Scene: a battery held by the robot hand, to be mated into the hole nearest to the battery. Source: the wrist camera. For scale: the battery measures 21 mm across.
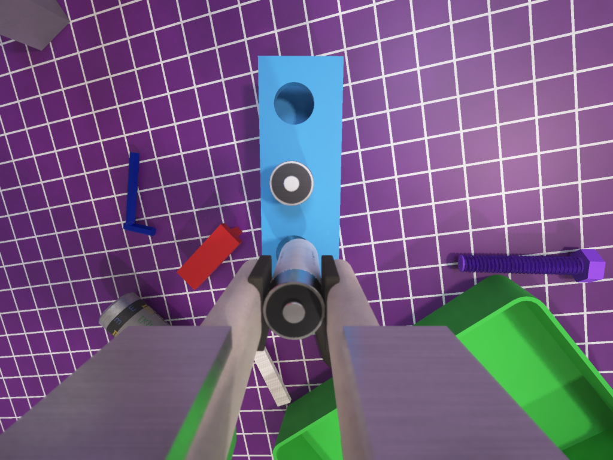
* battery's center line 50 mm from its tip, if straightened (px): [295, 289]
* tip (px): [298, 257]
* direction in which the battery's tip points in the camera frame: [0.00, -0.18, 0.98]
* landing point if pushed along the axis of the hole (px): [299, 250]
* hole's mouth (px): [294, 253]
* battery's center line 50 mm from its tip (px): [295, 289]
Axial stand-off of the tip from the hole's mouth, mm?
Unclear when looking along the axis: probably 4 to 24 mm. A side view would help.
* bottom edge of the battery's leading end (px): [299, 275]
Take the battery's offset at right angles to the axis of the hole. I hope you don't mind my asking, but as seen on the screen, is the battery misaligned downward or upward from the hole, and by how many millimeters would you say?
Upward, 2 mm
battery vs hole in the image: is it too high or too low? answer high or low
high
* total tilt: 0°
